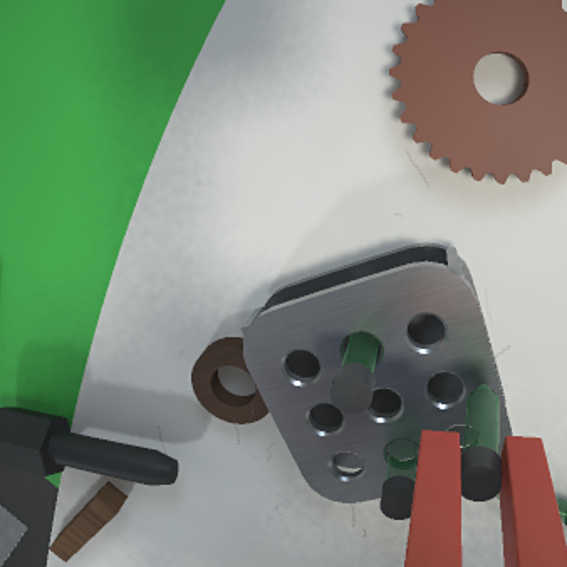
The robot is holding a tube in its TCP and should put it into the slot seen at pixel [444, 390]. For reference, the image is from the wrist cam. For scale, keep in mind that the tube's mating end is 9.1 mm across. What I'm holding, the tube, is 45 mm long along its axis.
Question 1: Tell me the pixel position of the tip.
(483, 387)
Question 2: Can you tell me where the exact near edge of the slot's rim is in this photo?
(443, 374)
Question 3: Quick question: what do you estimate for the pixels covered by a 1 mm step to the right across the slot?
3.3
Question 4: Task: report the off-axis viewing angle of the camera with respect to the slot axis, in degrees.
31
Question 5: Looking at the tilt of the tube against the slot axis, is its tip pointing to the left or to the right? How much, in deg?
6° right
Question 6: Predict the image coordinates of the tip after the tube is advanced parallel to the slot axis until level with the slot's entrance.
(483, 386)
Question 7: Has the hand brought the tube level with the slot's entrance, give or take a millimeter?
Yes
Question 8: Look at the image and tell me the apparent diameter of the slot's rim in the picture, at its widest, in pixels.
37
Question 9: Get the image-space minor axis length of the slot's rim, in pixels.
32
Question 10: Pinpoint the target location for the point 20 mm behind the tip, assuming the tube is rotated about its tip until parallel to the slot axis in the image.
(489, 425)
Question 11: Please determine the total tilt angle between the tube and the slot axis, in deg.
6
